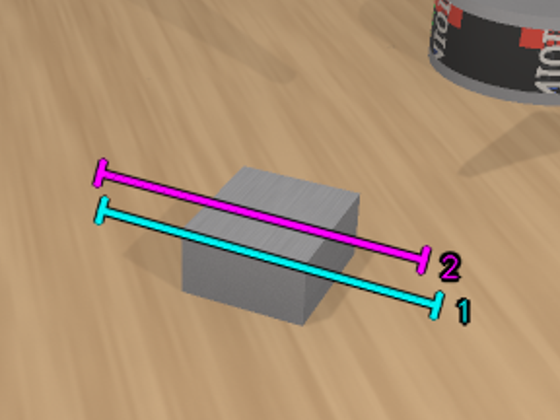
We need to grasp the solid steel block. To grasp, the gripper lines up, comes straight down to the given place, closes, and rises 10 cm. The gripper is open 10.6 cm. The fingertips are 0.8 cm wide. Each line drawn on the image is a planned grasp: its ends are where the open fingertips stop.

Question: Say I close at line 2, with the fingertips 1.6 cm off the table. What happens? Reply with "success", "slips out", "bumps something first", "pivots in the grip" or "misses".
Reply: success
